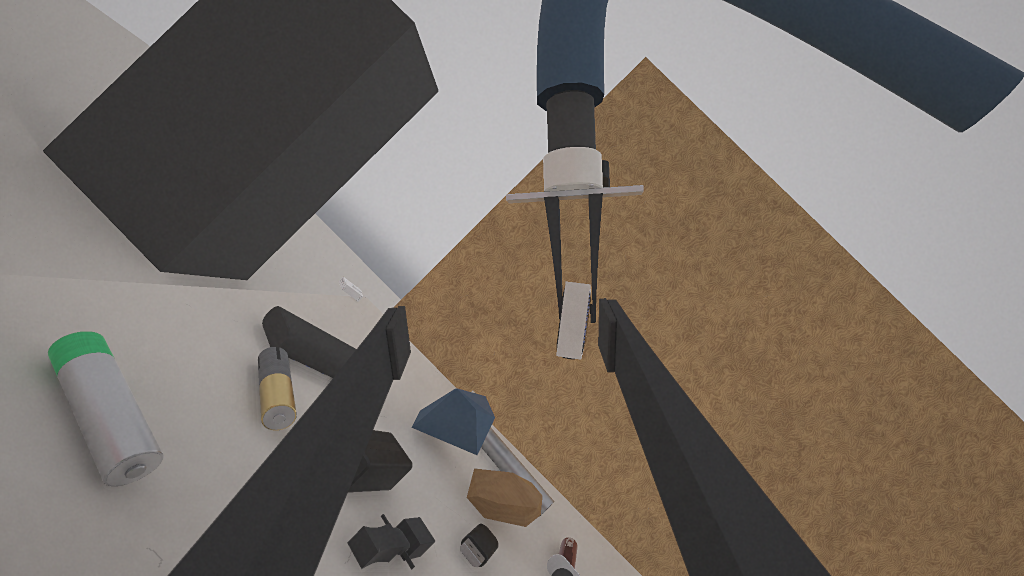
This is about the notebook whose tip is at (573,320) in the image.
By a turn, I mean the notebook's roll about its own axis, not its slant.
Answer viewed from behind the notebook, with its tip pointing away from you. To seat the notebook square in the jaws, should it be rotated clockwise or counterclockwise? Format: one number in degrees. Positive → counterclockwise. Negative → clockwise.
-9
